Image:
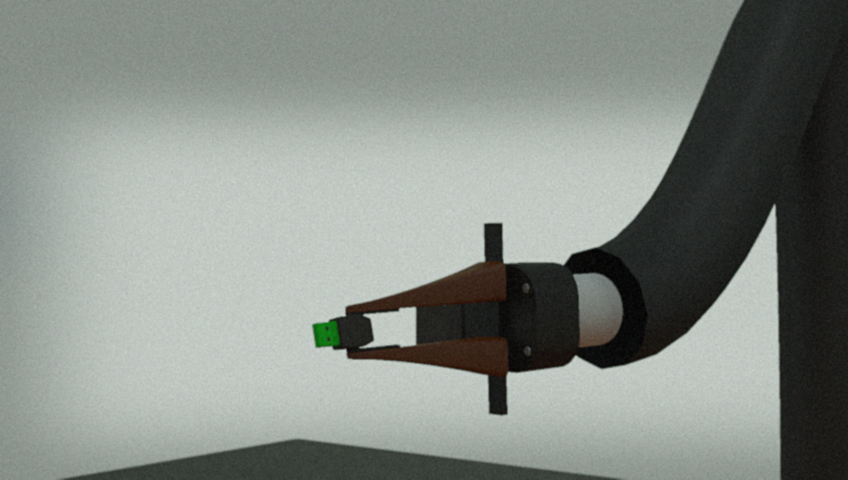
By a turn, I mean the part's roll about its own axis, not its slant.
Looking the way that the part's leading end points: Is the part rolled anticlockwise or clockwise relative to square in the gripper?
clockwise
